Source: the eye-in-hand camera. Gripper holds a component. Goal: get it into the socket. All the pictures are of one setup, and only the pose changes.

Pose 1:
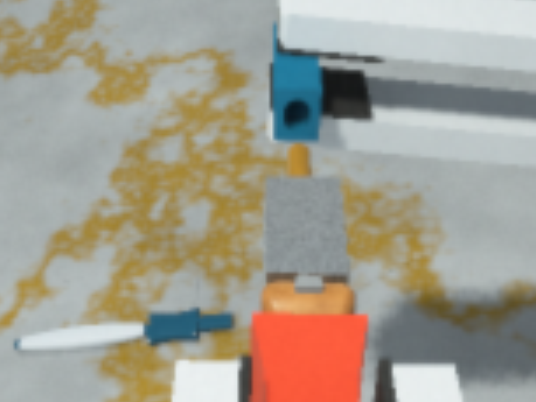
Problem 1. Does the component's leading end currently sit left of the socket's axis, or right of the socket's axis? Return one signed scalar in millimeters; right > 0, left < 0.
0.0
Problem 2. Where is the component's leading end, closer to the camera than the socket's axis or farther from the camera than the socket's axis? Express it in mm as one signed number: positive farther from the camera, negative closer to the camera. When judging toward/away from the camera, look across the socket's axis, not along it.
0.0
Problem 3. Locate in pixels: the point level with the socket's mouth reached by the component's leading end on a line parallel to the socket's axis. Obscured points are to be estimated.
x=296, y=115
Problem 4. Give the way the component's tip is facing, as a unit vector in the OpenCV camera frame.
[0.01, -0.57, 0.82]

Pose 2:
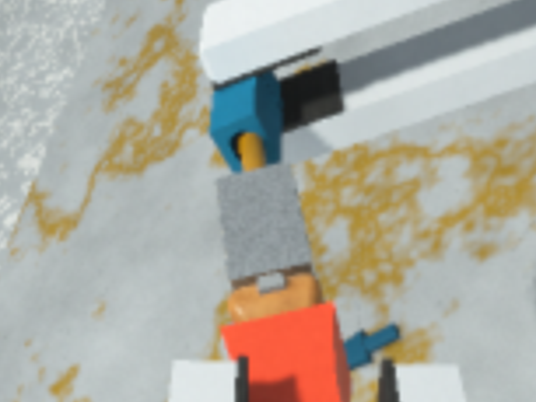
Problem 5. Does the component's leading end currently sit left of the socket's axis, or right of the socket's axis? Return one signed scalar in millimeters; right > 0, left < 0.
+0.9
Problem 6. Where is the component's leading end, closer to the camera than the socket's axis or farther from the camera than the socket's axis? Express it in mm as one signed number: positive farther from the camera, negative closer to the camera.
-0.9
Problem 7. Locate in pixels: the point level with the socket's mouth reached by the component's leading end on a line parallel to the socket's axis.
x=251, y=143
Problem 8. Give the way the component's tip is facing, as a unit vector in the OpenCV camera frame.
[-0.09, -0.60, 0.79]

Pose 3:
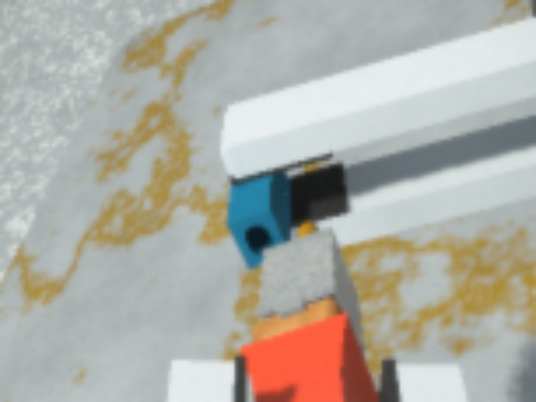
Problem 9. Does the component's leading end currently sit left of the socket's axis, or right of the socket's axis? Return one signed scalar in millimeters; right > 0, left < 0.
+8.9
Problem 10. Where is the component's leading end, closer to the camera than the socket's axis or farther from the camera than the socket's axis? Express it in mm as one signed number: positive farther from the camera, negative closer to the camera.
-4.1
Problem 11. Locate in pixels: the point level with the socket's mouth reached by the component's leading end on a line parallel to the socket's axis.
x=310, y=220
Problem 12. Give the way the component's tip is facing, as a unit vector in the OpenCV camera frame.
[0.05, -0.36, 0.93]

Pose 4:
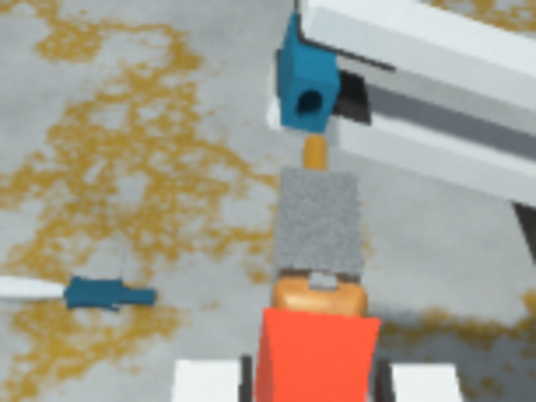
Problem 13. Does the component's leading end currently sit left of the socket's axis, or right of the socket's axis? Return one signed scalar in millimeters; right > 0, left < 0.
+0.4
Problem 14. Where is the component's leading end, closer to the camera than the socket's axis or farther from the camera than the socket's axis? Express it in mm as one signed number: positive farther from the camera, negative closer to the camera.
-1.3
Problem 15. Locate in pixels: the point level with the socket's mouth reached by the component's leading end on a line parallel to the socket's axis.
x=311, y=99
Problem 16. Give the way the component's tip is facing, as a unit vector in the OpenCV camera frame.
[0.05, -0.60, 0.80]

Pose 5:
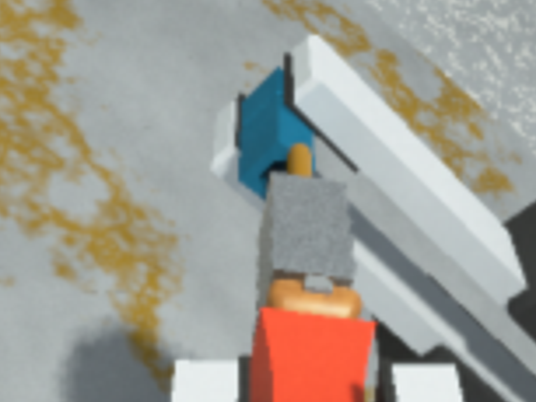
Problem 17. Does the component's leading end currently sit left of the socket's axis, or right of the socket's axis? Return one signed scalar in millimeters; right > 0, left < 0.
+3.7
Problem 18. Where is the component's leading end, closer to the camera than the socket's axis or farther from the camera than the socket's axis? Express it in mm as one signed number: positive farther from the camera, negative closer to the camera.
-4.1
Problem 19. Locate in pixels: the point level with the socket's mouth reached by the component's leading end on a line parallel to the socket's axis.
x=298, y=153
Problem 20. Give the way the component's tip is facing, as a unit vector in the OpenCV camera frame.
[0.01, -0.57, 0.82]

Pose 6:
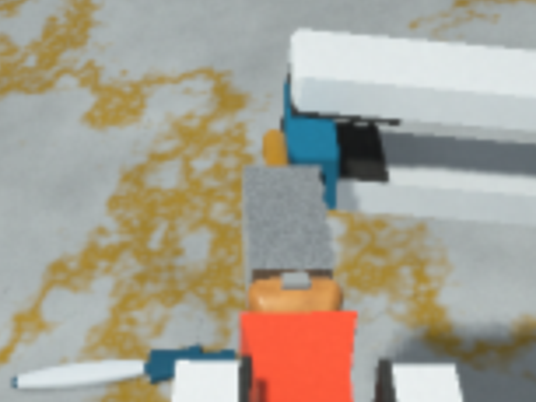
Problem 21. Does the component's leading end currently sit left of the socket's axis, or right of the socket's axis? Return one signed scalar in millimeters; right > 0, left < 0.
-5.8
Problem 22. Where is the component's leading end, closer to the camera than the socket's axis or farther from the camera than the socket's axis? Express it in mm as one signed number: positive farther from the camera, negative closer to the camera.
-8.8
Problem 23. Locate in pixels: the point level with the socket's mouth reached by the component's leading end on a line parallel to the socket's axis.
x=274, y=140
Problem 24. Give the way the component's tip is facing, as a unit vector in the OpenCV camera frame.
[-0.04, -0.61, 0.79]
